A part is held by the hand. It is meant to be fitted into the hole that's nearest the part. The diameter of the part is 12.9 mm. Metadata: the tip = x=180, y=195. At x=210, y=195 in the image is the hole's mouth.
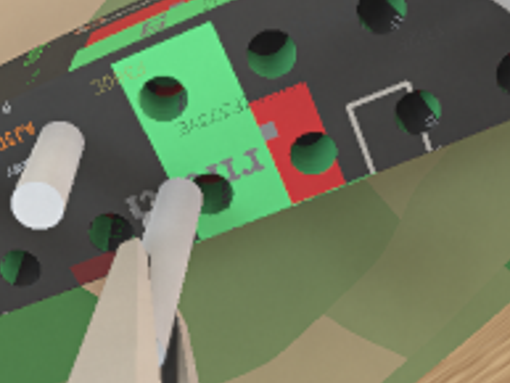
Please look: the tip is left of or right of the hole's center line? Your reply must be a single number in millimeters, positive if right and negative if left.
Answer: -8.4
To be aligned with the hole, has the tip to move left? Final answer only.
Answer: no
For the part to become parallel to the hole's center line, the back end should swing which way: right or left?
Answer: right
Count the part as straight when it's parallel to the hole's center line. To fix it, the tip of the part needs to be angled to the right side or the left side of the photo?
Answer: It needs to be angled to the left side.
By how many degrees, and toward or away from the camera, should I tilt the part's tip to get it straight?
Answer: 3.2 degrees, away from the camera.
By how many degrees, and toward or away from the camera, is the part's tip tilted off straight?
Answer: 3.2 degrees, toward the camera.
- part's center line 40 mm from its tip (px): x=156, y=278
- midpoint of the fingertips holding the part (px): x=154, y=281
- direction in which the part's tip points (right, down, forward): [0.17, -0.52, 0.84]
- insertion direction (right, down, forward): [0.05, -0.47, 0.88]
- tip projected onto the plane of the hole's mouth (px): x=180, y=194
